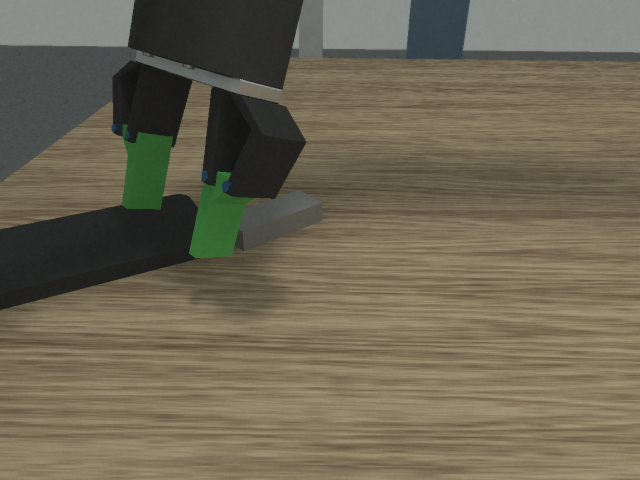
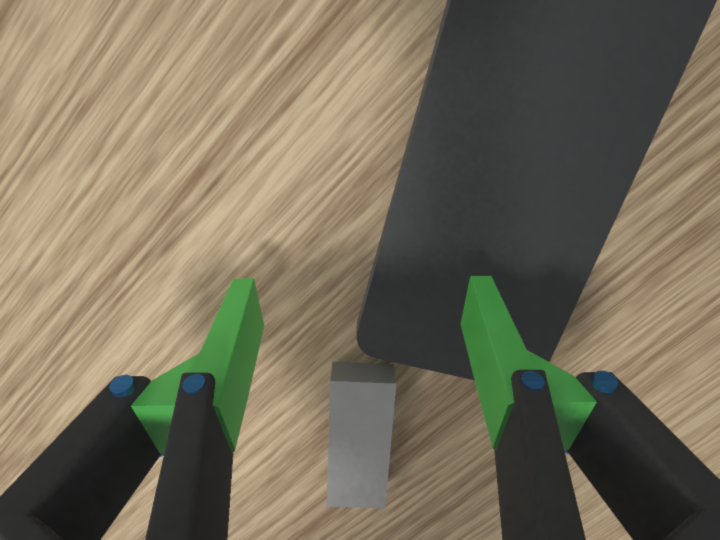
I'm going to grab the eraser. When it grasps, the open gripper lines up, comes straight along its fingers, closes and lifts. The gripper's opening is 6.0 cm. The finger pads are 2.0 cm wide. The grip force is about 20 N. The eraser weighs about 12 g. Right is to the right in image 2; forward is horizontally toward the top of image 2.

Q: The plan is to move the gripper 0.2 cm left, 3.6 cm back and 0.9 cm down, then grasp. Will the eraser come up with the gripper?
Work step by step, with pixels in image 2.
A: Open fingertips: (269, 391) and (445, 389)
Their height above the table: 1.3 cm
Way in: clear.
The fingers overlap it by 0.2 cm from their tips.
Width at the pads: 2.2 cm
Once gripped, the pads press on it head-on.
Weight: about 12 g
Center of mass: (359, 436)
The pads can hold that.
Answer: Yes

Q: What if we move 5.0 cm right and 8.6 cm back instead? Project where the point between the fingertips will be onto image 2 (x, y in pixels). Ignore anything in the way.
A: (501, 522)

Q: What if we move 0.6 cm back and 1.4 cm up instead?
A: (362, 345)
